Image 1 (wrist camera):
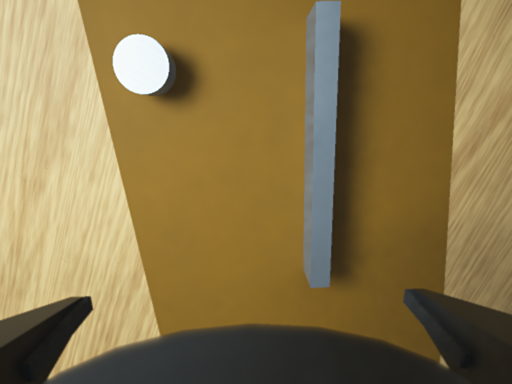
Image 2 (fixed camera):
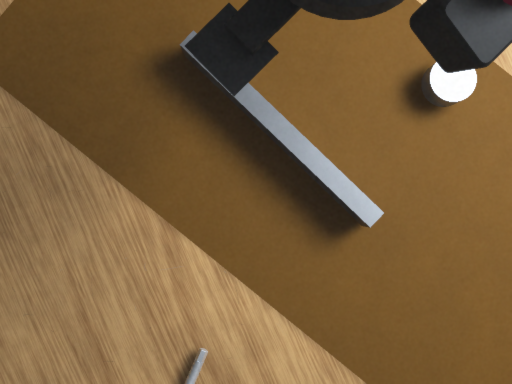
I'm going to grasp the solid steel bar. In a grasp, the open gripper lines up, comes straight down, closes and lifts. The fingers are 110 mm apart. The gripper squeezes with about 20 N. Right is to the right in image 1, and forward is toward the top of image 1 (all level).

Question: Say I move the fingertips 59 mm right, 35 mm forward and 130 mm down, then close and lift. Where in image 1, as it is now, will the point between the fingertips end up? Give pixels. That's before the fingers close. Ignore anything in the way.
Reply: (324, 154)

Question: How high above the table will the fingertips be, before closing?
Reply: 22 mm

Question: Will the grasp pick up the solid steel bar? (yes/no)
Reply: yes

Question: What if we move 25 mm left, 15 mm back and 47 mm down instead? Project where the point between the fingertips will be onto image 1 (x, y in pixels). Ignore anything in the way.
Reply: (202, 270)

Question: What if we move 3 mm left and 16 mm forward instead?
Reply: (242, 257)

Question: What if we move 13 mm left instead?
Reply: (214, 299)
